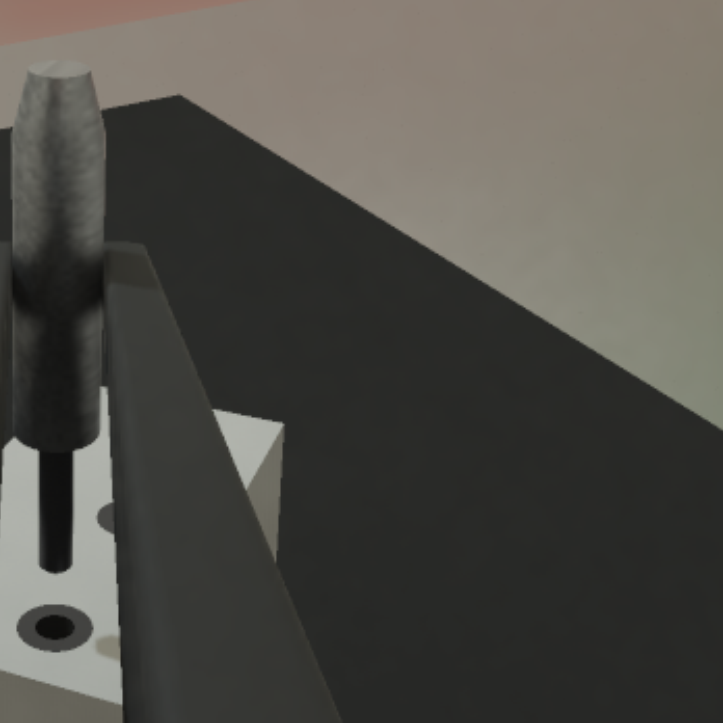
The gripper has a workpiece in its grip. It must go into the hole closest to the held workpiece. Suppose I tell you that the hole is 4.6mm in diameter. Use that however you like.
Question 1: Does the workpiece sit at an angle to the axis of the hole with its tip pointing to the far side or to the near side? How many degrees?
2 deg to the far side
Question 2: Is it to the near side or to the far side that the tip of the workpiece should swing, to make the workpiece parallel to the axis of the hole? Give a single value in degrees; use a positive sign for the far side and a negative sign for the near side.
-2
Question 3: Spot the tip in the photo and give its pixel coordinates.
(55, 566)
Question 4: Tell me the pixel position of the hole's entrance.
(54, 627)
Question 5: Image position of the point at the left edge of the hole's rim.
(35, 627)
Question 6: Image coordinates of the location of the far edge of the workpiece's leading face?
(55, 559)
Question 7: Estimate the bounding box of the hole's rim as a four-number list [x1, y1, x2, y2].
[35, 615, 74, 640]
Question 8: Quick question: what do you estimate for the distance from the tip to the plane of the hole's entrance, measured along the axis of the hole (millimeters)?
8.2
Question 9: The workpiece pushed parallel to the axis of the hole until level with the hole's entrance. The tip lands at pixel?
(54, 627)
